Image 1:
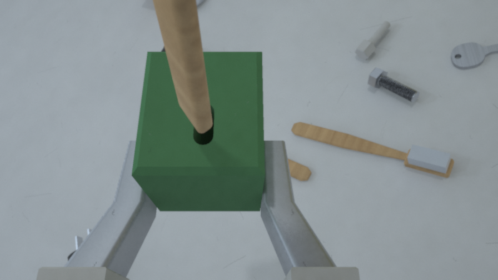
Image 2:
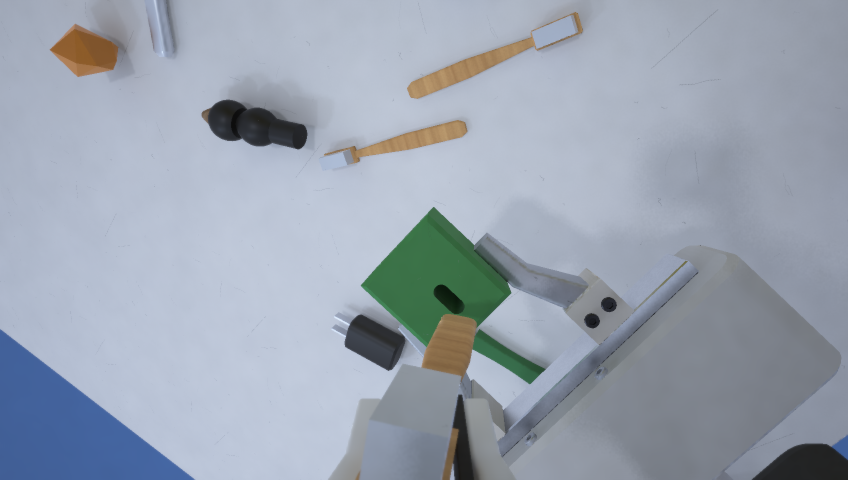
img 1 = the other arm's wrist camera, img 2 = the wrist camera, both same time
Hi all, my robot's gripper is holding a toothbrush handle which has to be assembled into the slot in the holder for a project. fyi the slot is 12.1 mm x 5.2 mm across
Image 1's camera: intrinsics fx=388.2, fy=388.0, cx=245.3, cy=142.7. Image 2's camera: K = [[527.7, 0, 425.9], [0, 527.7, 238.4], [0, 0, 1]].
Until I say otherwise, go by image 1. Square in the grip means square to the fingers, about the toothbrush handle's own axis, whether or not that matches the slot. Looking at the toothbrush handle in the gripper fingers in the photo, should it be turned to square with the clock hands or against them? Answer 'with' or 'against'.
against

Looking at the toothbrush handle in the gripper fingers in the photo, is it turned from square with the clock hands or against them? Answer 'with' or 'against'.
with

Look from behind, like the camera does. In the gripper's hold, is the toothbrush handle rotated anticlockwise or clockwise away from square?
It's rotated clockwise by 10 degrees.

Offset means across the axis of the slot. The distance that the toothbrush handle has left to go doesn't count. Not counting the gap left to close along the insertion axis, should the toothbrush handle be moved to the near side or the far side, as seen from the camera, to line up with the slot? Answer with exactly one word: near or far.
far

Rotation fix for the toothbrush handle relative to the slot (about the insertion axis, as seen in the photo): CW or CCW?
CW

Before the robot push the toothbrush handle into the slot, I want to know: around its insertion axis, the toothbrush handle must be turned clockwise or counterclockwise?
Clockwise

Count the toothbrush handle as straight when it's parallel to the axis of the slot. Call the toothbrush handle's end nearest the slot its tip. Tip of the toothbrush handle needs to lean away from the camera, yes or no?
Yes

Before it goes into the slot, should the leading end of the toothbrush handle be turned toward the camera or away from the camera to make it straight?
away

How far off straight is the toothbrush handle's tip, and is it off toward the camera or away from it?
5°, toward the camera

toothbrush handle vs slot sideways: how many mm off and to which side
1.5 mm, left
